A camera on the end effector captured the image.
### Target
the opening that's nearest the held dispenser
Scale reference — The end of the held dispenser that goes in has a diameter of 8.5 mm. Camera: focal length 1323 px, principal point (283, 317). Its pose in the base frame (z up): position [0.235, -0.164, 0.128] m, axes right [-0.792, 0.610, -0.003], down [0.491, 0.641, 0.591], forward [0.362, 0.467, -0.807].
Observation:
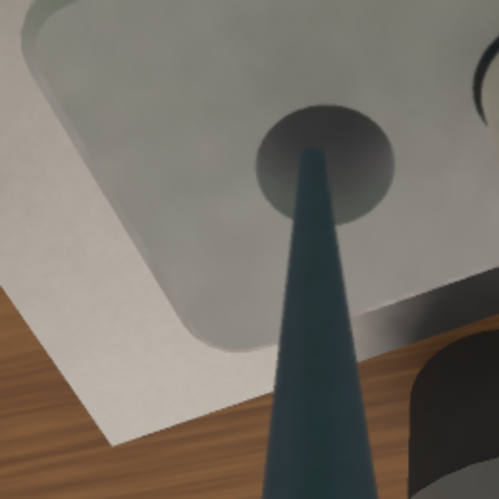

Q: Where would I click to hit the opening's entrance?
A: (325, 167)

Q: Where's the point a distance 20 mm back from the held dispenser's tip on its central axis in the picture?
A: (317, 415)

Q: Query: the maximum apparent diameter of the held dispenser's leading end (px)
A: 24 px

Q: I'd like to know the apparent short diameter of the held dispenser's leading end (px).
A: 14 px

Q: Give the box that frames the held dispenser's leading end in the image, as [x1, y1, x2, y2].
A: [300, 147, 324, 161]

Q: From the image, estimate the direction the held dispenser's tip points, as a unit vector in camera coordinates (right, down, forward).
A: [-0.01, -0.88, 0.47]

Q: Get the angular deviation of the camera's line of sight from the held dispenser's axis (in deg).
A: 55°

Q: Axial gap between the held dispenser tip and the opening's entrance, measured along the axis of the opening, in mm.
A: 2.5 mm

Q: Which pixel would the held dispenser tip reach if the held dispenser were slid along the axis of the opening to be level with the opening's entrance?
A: (311, 137)

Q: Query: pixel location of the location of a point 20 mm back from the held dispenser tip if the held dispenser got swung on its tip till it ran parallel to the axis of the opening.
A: (317, 323)

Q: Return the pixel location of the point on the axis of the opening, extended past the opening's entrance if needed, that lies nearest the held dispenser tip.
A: (326, 185)

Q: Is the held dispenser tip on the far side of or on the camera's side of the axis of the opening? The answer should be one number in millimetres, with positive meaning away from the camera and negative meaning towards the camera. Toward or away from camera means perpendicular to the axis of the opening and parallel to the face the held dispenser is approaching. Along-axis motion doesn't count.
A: -2.5

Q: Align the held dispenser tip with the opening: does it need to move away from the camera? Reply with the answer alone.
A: Yes

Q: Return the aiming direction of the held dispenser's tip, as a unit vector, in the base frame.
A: [-0.26, -0.35, -0.90]

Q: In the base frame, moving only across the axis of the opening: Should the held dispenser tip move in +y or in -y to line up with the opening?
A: +y

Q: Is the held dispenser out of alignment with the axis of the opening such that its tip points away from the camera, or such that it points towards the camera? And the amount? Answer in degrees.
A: Towards, 26°

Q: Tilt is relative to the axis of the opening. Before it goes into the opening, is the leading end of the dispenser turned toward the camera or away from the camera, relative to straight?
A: toward

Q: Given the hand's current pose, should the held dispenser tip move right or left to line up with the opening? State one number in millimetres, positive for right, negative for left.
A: 0.9

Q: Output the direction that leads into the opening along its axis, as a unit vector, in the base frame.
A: [0.00, 0.00, -1.00]
